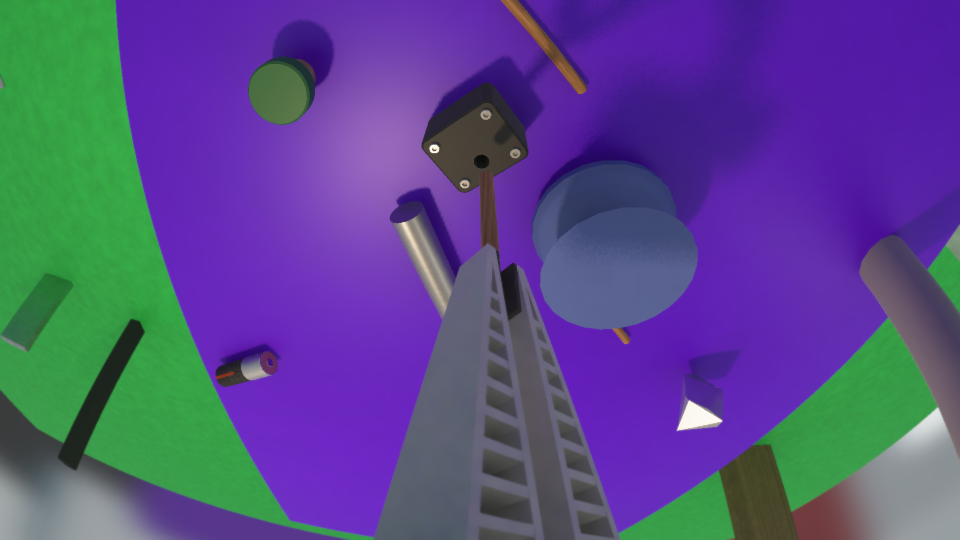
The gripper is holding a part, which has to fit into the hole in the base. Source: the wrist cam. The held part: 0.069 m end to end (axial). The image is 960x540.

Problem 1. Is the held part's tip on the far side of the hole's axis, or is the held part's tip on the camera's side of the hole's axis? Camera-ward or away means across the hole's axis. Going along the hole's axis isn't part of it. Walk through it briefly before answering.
Tip at (486, 175), hole at (481, 161)
Gap along the axis ≈ 17.4 mm
Pushed straight in, it lands at (486, 156)
Its miss has a component of 5.0 px towards the camera
Scale that way ≈ 1.96 px/mm
Offset = 5.0 / 1.96 = 2.6 mm
Answer: camera's side
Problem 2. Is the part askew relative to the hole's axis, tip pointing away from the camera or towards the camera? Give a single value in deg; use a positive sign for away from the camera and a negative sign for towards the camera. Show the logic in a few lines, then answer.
If it were straight, the part would be seen about 30° from end-on
It's seen about 29° from end-on
Its back end leans 30 - 29 = 1° towards the camera, so its tip points away from the camera
Answer: 1
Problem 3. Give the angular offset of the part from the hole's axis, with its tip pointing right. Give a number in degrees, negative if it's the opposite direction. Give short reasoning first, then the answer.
Tip at (486, 175)
30 mm back along its center line: (488, 216)
If it were straight, that would be at (485, 217)
The difference has a component of 2.8 px right
At about 2.79 px/mm, that's 2.8 / 2.79 = 1.0 mm
Its back end leans asin(1.0 / 30) = 2° that way, so its tip points left
Answer: -2
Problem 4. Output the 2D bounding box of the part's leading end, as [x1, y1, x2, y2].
[481, 171, 491, 180]
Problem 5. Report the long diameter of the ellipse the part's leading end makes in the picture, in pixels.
11
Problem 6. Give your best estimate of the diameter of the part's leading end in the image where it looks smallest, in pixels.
9
